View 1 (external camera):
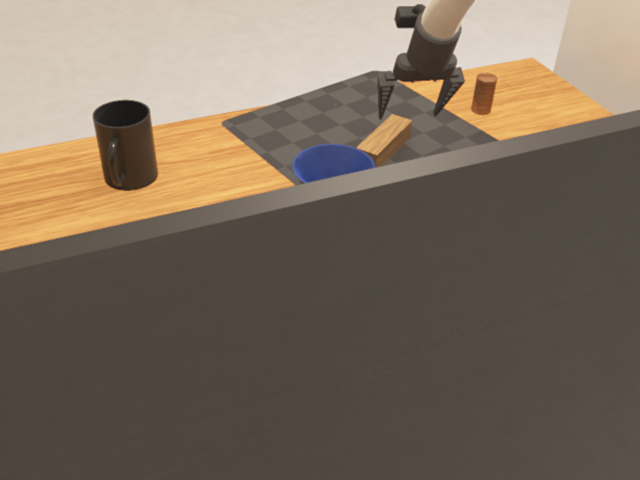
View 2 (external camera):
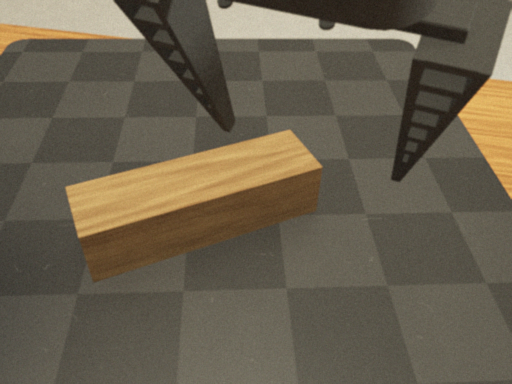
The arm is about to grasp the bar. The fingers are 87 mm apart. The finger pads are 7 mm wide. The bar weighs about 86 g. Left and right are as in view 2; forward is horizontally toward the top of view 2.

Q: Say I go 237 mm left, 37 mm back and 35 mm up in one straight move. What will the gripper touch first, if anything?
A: Nothing
